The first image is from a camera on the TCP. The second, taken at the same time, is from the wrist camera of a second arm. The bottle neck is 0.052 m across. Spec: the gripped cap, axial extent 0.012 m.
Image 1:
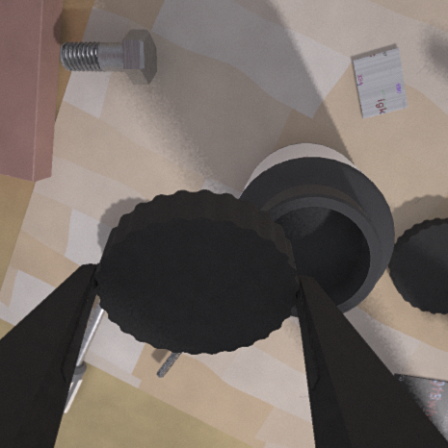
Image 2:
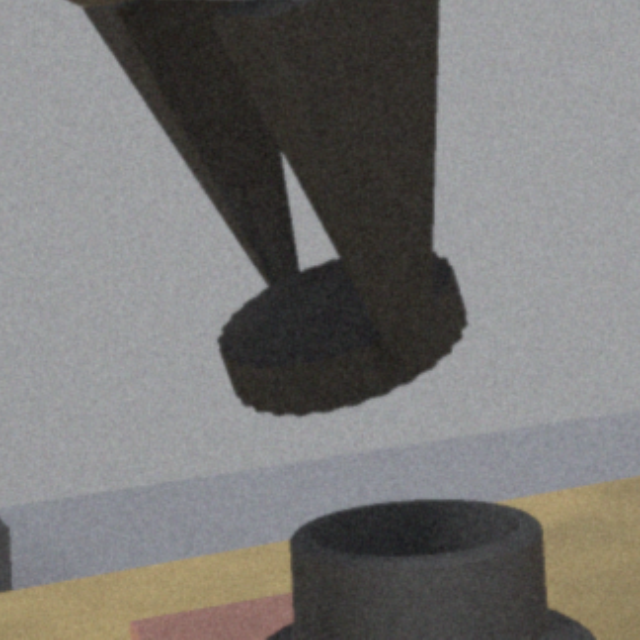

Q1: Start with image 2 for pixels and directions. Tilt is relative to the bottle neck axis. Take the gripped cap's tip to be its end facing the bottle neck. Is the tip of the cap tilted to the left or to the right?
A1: The tip is tilted to the right.
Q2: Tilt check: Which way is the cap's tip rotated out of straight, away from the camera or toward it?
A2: The tip is rotated 20° away from the camera.
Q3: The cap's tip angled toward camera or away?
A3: away
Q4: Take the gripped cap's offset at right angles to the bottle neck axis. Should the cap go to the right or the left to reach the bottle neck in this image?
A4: The right
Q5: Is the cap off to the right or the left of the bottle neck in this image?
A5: The left
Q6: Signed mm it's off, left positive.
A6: 12.0 mm
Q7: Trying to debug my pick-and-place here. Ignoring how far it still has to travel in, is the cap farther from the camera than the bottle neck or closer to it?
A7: Farther
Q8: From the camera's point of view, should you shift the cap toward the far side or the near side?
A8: The near side
